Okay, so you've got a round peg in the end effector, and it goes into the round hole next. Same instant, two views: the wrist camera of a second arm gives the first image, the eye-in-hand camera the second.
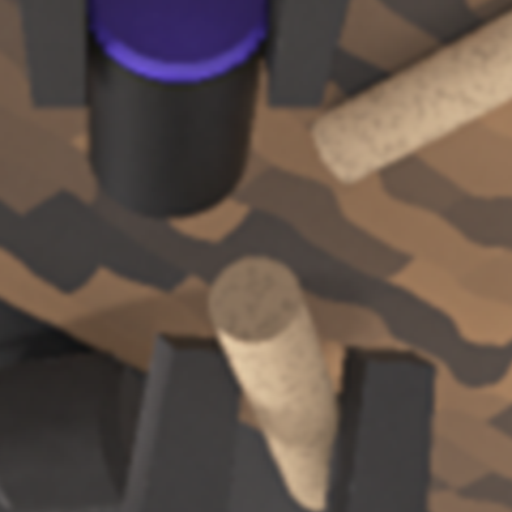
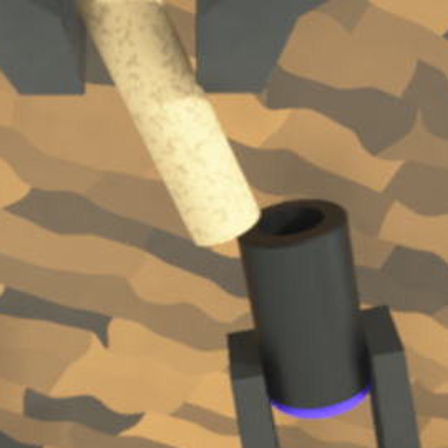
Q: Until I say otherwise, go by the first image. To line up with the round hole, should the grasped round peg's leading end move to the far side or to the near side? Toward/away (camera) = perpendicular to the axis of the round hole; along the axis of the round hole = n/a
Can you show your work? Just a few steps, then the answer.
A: The first image: tip at (254, 300), round hole at (168, 148)
The second image: tip at (226, 225), round hole at (290, 221)
Let g be the gap along the axis, d the offset away from the first image's camera, and s the offset to the right in the first image
s ≈ 10.8 mm
In the first image it looks 15.1 mm out along the axis: 0.47 g - 0.88 d + 0.05 s = 15.1
In the second image it looks 0.9 mm out along the axis: 0.92 g + 0.39 d - 0.06 s = 0.9
Solving: g = 7.1 mm, d = -12.8 mm
Answer: Far side
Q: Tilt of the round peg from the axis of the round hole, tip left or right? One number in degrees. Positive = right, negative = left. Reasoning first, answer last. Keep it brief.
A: Tip at (254, 300)
50 mm back along its center line: (316, 453)
If it were straight, that would be at (225, 455)
The difference has a component of 89.4 px right
At about 7.86 px/mm, that's 89.4 / 7.86 = 11.4 mm
Its rear end leans asin(11.4 / 50) = 13° that way, so its tip points left
Answer: -13
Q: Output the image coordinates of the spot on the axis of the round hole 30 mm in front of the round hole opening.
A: (159, 268)
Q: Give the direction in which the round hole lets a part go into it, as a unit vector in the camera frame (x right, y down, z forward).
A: [0.00, -0.54, -0.84]
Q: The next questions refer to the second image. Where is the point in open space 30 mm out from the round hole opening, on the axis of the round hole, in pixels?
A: (256, 22)
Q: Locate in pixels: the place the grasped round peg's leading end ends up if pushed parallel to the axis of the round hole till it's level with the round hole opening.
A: (236, 272)
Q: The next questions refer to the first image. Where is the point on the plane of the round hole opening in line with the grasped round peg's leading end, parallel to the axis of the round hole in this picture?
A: (259, 272)
